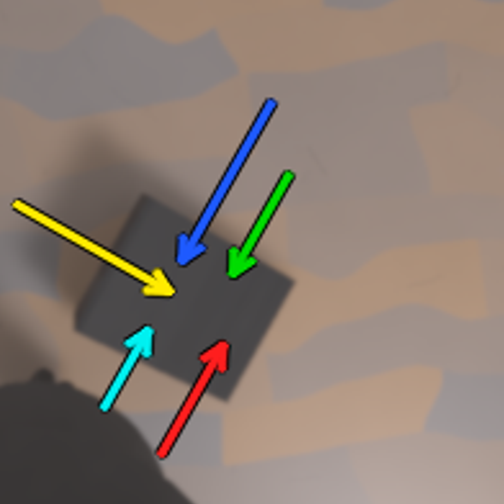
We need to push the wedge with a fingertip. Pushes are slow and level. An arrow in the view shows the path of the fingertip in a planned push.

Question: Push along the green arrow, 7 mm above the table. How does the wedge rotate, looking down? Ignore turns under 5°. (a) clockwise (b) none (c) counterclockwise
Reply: a
